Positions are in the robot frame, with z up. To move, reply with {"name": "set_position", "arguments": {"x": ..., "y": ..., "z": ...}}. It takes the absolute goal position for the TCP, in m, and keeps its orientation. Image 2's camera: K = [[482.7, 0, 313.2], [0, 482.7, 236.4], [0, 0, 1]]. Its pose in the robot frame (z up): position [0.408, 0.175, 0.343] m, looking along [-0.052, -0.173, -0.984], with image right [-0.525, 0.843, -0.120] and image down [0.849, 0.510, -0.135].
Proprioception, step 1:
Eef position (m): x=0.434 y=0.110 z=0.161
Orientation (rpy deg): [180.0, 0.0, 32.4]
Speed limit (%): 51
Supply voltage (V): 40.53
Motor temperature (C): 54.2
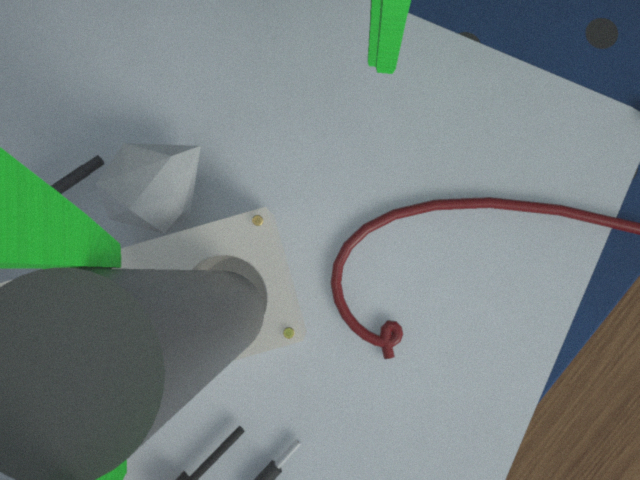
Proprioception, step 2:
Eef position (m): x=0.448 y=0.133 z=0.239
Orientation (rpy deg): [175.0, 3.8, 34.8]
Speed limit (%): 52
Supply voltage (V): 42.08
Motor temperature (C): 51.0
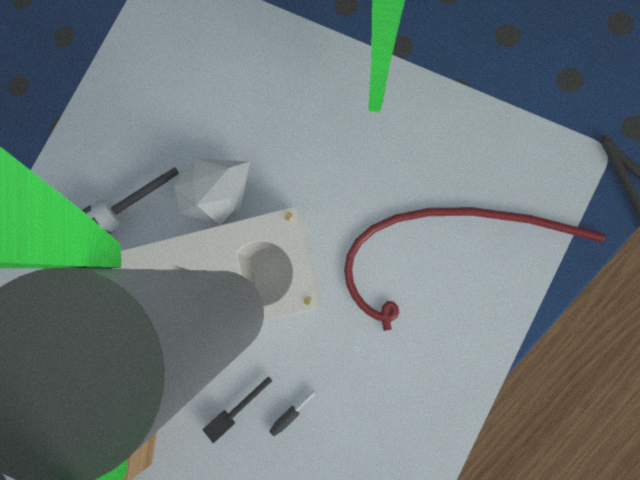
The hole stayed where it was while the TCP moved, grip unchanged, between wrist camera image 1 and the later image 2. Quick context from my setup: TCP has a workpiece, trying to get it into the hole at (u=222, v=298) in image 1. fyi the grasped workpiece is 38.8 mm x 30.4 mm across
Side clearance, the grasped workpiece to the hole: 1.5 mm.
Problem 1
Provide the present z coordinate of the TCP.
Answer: 0.239
